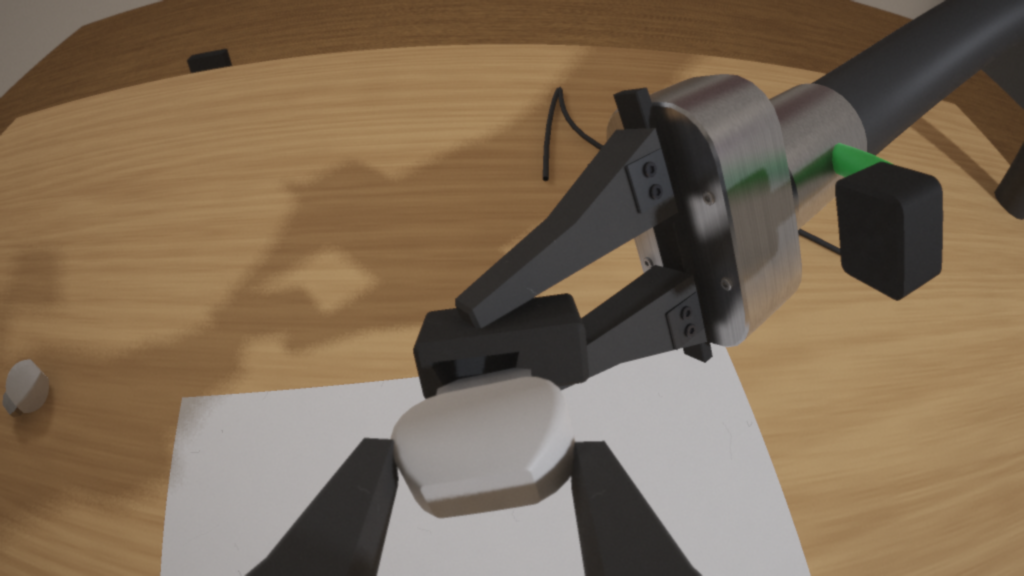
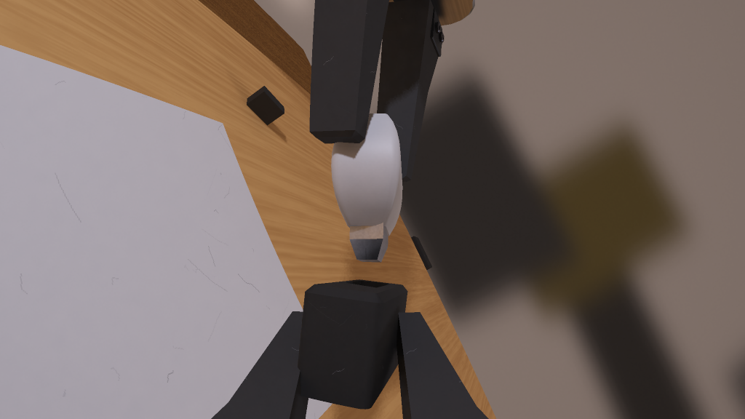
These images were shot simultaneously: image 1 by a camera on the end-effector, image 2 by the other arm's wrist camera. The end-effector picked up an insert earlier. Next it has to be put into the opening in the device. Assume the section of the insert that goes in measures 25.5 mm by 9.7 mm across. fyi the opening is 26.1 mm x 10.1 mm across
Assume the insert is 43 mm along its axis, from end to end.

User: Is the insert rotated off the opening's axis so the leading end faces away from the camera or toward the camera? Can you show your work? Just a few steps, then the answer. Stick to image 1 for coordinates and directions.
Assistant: If it were straight, the insert would be seen about 28° from end-on
It's seen about 34° from end-on
Its rear end leans 34 - 28 = 6° away from the camera, so its leading end points toward the camera
So: Toward

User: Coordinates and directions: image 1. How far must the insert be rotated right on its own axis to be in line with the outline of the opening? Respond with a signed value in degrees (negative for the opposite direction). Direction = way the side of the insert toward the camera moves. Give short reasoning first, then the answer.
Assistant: Across its leading end, its midline runs from [462, 388] to [517, 377]
Matched to the opening, that would run from [461, 385] to [517, 379]
So it's rolled about 7° left
So: 7

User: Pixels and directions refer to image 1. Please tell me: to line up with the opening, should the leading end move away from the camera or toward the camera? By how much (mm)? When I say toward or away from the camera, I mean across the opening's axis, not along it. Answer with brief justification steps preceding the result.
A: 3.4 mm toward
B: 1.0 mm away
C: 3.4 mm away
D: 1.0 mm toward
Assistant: Image 1: leading end at [489, 382], opening at [476, 373]
Image 2: leading end at [369, 260], opening at [369, 283]
Let g be the gap along the axis, d the offset away from image 1's camera, and s the offset to the right in image 1
s ≈ 3.8 mm
In image 1 it looks 2.3 mm out along the axis: 0.46 g + 0.89 d - 0.02 s = 2.3
In image 2 it looks 6.9 mm out along the axis: 1.0 g + 0.03 d - 0.06 s = 6.9
Solving: g = 7.2 mm, d = -1.0 mm
So: B
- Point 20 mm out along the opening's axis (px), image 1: [473, 408]
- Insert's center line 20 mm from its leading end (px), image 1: [485, 428]
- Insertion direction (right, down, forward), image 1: [-0.01, -0.31, 0.95]
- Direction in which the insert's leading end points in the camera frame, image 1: [0.01, -0.40, 0.92]
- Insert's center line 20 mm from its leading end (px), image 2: [371, 196]
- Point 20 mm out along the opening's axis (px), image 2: [376, 220]
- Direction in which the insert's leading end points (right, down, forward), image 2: [-0.03, 0.98, -0.18]
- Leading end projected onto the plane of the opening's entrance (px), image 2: [366, 284]
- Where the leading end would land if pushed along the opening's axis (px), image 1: [490, 371]

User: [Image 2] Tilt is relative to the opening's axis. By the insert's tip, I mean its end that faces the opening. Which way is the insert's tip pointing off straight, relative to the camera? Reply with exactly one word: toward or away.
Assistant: toward
